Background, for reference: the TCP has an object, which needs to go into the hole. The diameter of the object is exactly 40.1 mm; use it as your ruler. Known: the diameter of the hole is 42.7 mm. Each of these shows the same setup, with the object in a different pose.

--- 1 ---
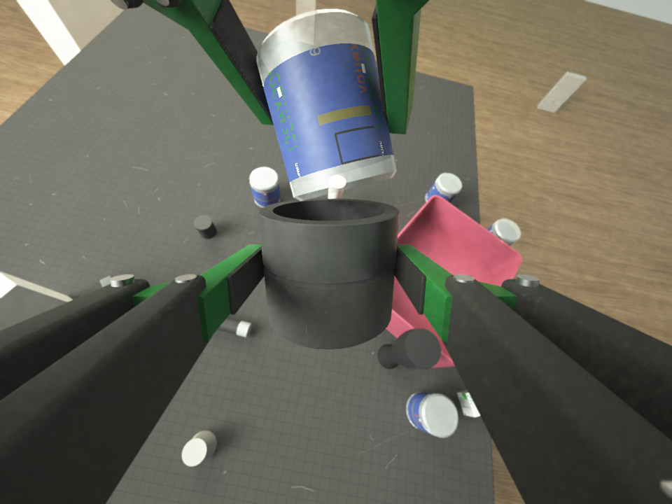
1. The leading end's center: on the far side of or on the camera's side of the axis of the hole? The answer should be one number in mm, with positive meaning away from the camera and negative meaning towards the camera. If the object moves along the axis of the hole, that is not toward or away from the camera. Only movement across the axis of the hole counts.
+3.1
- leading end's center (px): (345, 189)
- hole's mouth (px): (329, 208)
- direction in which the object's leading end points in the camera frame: [0.24, 0.95, 0.21]

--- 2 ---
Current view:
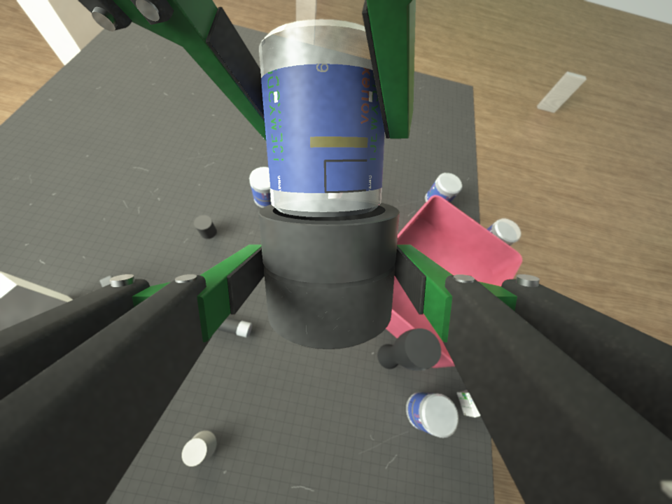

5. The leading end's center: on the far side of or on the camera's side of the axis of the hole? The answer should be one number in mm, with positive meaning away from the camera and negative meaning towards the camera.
-2.5
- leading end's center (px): (326, 207)
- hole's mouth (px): (329, 208)
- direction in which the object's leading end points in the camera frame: [0.00, 0.94, 0.33]
